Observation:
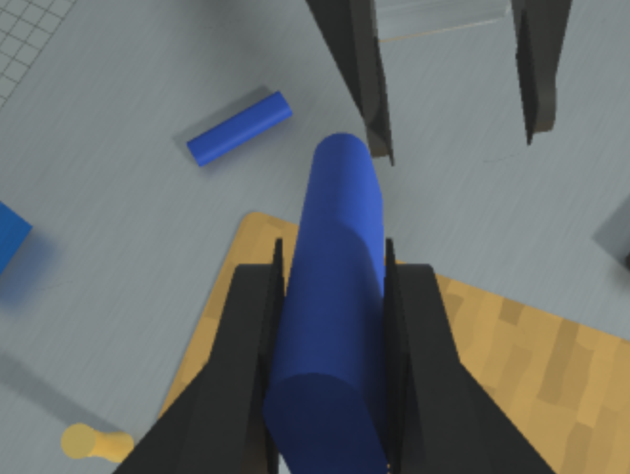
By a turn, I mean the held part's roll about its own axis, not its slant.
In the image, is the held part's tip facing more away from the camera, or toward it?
Away
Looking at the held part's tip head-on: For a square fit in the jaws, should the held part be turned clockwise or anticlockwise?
Anticlockwise
